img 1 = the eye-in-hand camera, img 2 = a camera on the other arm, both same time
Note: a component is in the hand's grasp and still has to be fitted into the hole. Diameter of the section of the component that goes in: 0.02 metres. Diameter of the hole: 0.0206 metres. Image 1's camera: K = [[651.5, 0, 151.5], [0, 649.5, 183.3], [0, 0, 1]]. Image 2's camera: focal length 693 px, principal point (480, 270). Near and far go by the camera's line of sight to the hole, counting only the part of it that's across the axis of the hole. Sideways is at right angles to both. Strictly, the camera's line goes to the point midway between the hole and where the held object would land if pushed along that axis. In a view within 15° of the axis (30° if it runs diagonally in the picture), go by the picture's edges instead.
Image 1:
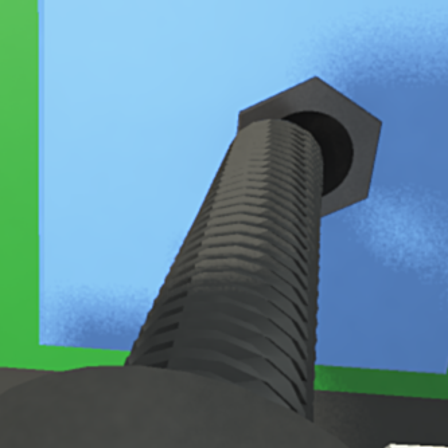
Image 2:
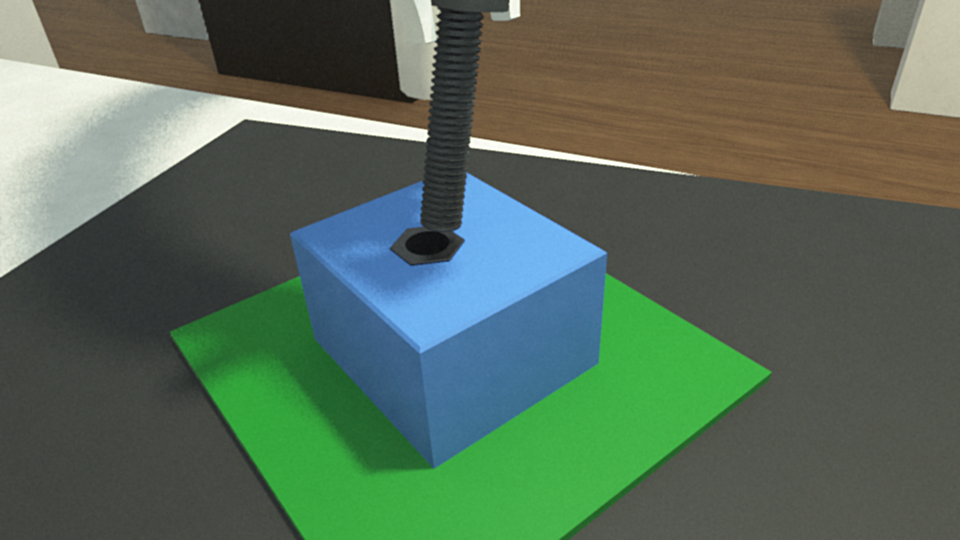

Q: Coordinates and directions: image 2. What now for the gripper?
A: Tilt the component's tail end 10° to the left and 8° toward the viewer, pivoting on its tip. Move the component 6.9 mm to the left and 3.8 mm toward the viewer. Then slide it straight in.
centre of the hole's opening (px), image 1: (305, 156)
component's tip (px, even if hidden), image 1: (273, 163)
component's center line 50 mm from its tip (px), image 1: (243, 281)
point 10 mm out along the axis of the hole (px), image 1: (314, 172)
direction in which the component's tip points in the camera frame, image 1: [0.25, -0.35, 0.90]
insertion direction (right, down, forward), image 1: [0.04, -0.36, 0.93]
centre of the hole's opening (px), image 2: (427, 242)
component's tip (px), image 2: (440, 223)
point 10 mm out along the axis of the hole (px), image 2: (425, 224)
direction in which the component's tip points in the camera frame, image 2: [-0.11, 0.88, 0.45]
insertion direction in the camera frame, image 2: [0.04, 0.81, 0.58]
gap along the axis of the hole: 7.2 mm
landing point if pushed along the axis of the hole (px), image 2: (441, 237)
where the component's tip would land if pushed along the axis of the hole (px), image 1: (268, 152)
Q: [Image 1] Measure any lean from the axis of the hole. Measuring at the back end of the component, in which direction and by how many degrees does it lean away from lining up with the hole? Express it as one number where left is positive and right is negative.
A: +11°
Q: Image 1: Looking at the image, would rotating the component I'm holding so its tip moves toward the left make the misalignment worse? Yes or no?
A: No
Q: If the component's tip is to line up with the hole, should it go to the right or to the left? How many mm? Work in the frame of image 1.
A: right, 6.5 mm
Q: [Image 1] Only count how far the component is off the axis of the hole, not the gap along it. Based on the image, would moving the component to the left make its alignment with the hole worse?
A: Yes
